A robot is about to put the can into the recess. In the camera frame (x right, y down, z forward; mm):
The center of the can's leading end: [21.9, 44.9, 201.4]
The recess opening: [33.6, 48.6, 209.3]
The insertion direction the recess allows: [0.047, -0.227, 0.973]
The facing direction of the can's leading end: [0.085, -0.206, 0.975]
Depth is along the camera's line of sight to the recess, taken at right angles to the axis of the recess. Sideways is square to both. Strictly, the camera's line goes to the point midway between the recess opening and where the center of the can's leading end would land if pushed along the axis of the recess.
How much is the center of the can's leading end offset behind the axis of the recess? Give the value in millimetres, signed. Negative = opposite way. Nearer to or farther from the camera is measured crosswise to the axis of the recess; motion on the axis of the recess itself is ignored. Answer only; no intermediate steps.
-8

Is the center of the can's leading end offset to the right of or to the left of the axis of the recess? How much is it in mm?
Left, 10 mm

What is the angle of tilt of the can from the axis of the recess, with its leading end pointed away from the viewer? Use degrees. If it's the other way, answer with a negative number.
2

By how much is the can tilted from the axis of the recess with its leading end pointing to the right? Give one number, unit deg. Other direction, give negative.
2
